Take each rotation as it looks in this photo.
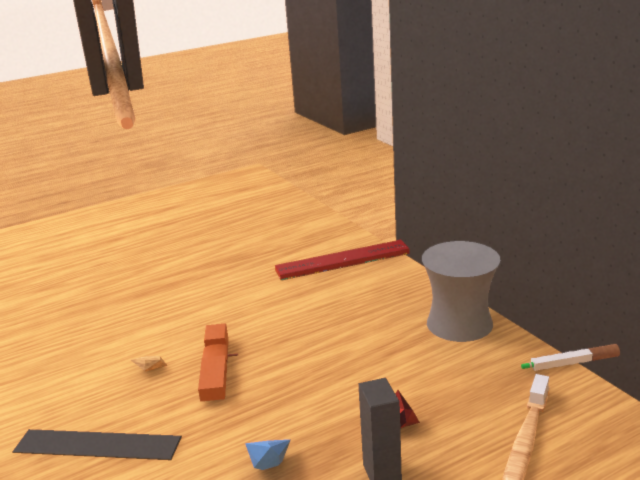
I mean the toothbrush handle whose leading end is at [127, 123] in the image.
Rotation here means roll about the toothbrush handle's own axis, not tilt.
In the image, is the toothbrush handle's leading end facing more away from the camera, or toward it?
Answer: Toward
